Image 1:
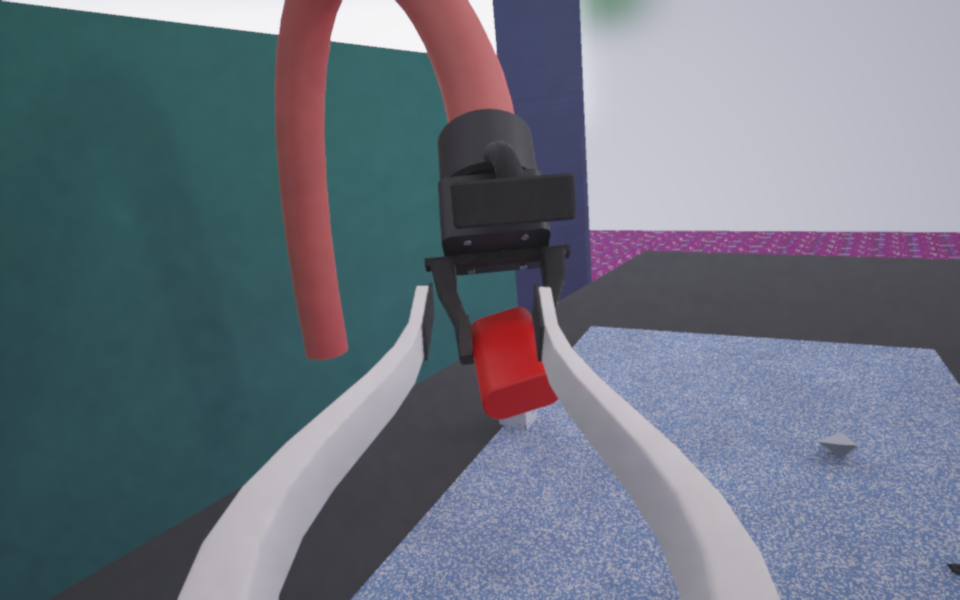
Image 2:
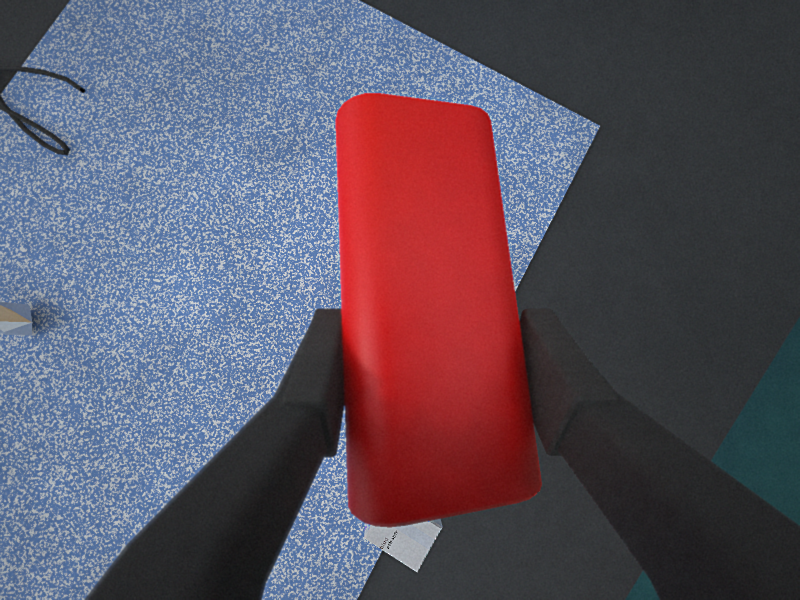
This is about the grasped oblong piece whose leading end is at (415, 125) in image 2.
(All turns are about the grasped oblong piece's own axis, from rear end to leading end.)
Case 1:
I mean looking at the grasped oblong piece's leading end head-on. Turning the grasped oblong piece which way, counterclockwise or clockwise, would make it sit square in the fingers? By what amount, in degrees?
12° clockwise

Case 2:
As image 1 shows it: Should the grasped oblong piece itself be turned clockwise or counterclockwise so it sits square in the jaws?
clockwise

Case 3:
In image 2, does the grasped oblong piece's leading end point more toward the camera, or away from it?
away

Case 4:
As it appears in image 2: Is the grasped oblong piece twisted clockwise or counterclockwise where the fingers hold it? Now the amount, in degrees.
12° clockwise

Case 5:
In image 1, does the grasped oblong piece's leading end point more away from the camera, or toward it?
toward
